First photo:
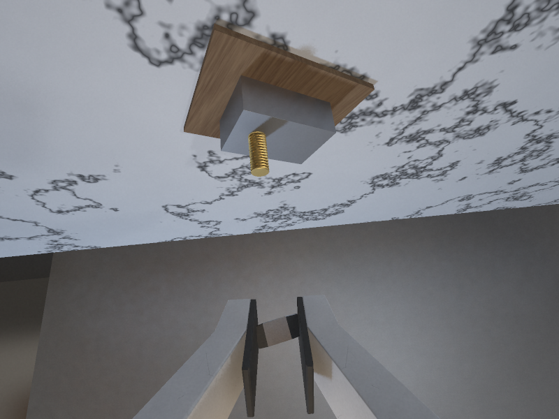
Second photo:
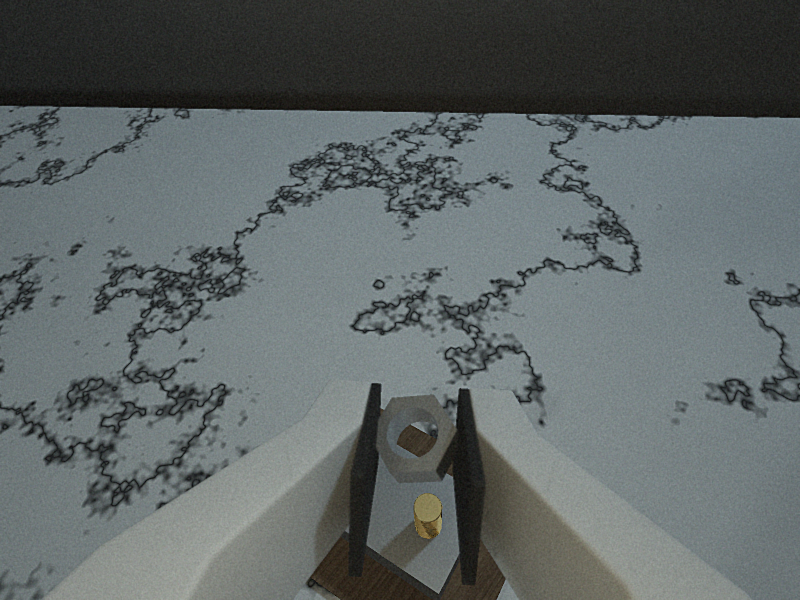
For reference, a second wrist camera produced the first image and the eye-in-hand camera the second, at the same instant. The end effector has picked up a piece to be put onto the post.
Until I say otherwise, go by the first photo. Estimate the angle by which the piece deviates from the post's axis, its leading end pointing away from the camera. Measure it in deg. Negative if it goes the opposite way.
5
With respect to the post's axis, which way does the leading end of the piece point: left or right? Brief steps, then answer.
Leading end at (275, 319)
10 mm back along its center line: (282, 345)
If it were straight, that would be at (278, 346)
The difference has a component of 4.4 px right
At about 2.51 px/mm, that's 4.4 / 2.51 = 1.8 mm
Its back end leans asin(1.8 / 10) = 10° that way, so its leading end points left
Answer: left
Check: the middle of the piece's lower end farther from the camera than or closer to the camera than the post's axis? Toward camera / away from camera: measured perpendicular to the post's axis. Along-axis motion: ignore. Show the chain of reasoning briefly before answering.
The first photo: leading end at (275, 319), post at (260, 172)
The second photo: leading end at (420, 445), post at (427, 507)
Let g be the gap along the axis, d the offset away from the first photo's camera, and s the offset to the right in the first photo
s ≈ 0.7 mm
In the first photo it looks 60.4 mm out along the axis: 0.89 g + 0.46 d = 60.4
In the second photo it looks 12.7 mm out along the axis: 0.28 g + 0.96 d + 0.08 s = 12.7
Solving: g = 71.9 mm, d = -7.8 mm
Answer: closer
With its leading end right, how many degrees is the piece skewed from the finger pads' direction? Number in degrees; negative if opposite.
-13
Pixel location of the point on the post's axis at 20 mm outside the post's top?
(263, 208)
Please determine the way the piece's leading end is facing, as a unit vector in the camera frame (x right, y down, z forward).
[-0.28, -0.88, 0.39]
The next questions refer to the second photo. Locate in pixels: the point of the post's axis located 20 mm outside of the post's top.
(427, 487)
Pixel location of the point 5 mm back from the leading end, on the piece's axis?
(415, 437)
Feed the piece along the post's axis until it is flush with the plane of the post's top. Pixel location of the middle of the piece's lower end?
(424, 530)
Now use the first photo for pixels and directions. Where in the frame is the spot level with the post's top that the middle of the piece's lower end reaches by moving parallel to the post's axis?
(261, 165)
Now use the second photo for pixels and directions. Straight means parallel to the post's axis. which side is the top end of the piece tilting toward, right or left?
left
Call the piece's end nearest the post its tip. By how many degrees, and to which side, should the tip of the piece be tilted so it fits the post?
10° to the left
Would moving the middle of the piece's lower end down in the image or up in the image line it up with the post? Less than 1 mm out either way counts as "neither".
up
